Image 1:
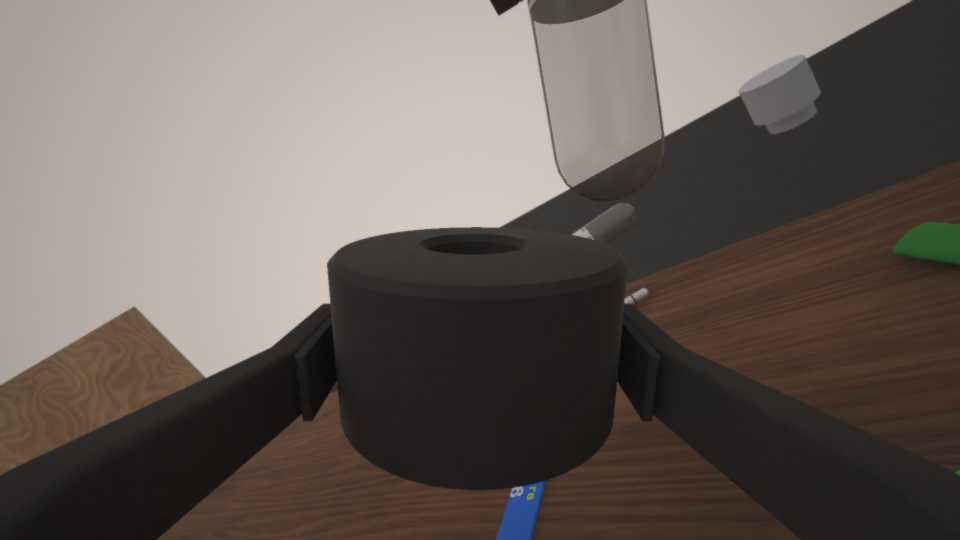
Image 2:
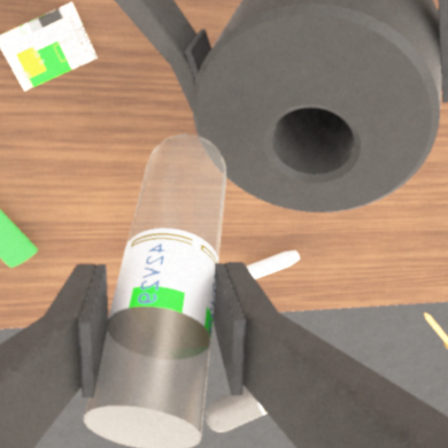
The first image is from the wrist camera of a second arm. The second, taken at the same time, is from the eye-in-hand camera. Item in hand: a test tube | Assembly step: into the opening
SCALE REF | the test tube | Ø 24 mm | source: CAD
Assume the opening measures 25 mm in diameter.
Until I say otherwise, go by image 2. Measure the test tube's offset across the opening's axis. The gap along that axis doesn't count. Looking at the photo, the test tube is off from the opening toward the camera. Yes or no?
No

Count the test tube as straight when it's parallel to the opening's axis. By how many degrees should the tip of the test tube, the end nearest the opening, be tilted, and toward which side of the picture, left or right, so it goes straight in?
12.7° to the right

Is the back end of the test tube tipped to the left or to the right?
right

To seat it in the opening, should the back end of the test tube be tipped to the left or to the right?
left

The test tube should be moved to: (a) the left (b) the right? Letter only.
b

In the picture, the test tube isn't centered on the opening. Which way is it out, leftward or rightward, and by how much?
Leftward, 34 mm
